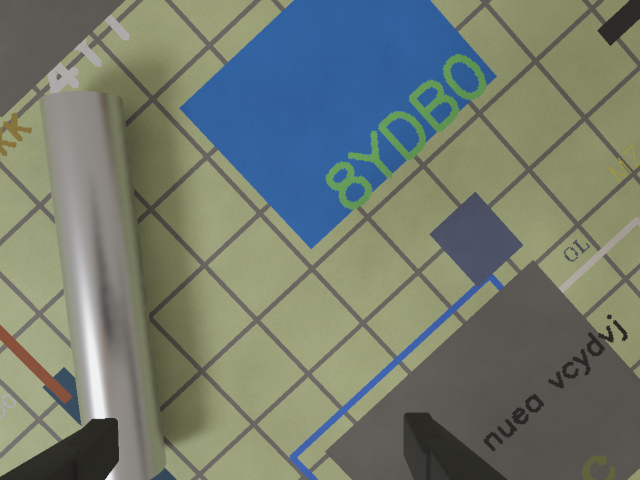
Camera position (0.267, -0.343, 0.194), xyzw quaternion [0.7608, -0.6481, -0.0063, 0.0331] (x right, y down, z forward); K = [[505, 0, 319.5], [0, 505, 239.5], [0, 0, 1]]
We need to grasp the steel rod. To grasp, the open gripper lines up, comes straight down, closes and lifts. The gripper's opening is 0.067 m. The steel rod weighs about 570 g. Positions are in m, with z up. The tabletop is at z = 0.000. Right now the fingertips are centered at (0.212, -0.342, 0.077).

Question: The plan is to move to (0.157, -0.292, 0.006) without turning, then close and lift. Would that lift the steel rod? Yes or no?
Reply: No

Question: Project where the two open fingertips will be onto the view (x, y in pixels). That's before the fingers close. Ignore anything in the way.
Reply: (36, 476) and (215, 472)

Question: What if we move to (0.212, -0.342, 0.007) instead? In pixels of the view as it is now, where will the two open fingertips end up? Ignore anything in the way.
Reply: (187, 354) and (366, 352)

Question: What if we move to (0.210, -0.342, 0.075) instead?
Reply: (120, 446) and (399, 441)

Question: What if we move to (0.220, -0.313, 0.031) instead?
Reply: (84, 338) and (292, 336)

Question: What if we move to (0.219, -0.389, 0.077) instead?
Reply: (323, 441) and (599, 435)

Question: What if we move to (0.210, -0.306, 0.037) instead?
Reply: (49, 373) and (266, 370)
